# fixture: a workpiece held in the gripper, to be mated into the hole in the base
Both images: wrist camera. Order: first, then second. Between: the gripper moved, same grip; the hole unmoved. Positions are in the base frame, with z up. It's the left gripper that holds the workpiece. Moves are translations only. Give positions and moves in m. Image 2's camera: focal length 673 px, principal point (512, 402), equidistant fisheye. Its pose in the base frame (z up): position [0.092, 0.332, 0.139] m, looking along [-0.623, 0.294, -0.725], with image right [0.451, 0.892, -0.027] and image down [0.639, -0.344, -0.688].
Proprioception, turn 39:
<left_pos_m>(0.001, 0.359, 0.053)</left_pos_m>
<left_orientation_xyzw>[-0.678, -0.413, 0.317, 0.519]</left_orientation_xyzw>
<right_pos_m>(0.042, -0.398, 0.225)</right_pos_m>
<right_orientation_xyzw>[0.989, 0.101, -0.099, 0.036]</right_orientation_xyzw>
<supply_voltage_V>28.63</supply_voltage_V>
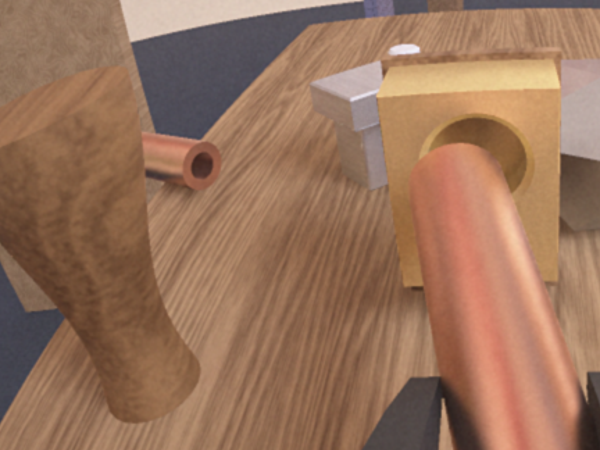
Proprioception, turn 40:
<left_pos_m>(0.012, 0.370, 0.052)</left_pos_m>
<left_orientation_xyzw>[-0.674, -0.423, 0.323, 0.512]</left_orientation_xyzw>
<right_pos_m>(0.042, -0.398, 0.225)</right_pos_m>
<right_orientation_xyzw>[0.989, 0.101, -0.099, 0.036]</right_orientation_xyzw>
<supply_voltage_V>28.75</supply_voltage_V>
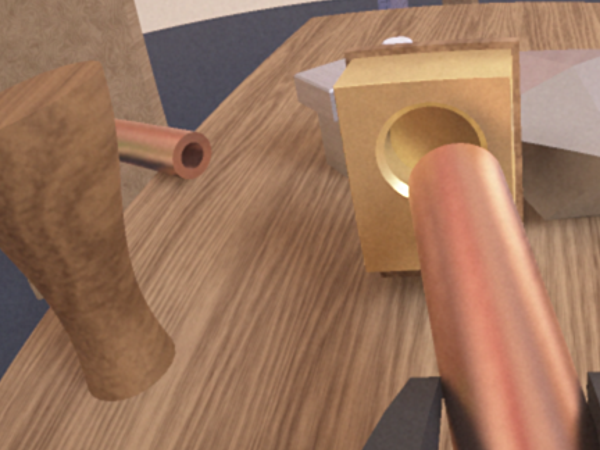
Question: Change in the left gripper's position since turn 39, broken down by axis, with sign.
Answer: (0.011, 0.011, -0.001)

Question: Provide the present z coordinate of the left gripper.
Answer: 0.052 m

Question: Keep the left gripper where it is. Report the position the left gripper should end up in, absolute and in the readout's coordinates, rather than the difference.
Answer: (0.012, 0.370, 0.052)
